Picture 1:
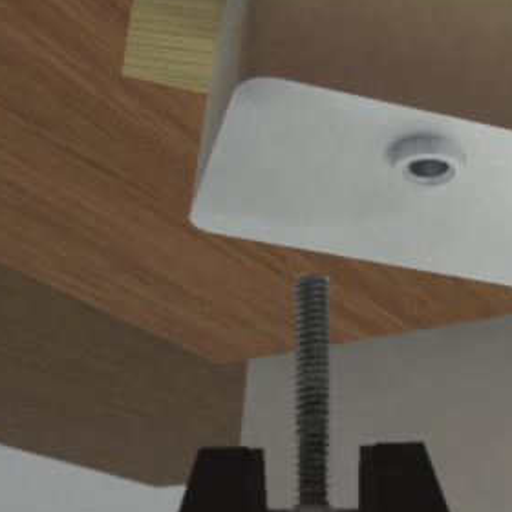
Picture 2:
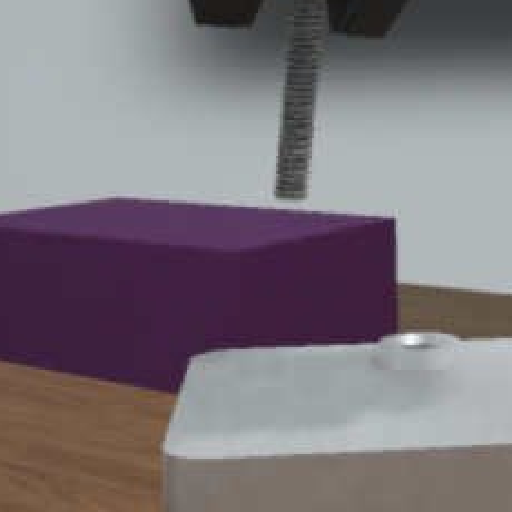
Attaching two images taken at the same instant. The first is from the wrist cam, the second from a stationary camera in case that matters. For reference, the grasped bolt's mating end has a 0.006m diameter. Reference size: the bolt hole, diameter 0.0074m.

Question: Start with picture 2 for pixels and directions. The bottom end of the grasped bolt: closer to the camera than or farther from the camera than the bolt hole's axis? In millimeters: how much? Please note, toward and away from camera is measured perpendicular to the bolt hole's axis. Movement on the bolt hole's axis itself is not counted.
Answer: Closer, 0.6 mm
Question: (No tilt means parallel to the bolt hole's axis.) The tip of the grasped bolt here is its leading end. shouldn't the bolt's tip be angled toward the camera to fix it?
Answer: yes
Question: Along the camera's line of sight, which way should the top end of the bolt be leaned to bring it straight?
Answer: Away from the camera
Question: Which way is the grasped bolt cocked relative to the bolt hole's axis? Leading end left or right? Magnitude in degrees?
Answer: Left, 6°
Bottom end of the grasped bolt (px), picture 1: (311, 276)
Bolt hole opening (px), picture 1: (428, 173)
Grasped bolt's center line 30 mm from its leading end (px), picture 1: (312, 470)
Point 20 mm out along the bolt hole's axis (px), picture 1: (429, 272)
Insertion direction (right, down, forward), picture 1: [0.05, -0.87, 0.50]
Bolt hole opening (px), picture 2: (419, 341)
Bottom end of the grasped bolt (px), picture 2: (290, 198)
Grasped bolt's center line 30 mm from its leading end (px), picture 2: (306, 18)
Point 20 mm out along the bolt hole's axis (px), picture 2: (417, 222)
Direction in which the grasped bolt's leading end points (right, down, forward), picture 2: [-0.10, 0.98, 0.17]
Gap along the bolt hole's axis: 24.7 mm
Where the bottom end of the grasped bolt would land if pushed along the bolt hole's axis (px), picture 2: (293, 346)
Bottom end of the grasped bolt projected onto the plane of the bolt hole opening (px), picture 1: (319, 149)
